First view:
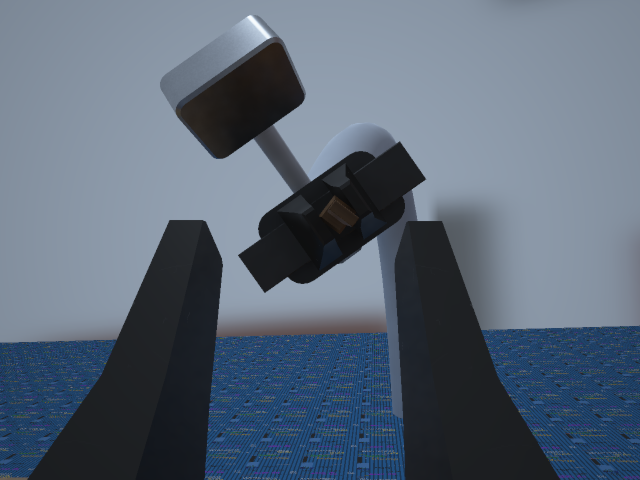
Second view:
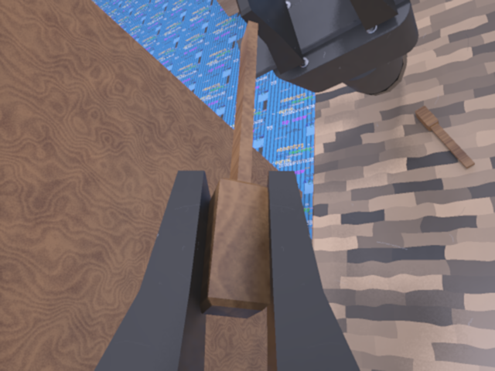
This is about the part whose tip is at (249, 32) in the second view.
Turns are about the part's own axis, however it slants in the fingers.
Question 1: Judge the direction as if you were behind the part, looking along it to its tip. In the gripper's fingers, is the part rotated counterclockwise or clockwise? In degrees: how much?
17.7° clockwise
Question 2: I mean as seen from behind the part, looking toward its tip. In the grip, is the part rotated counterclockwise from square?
No
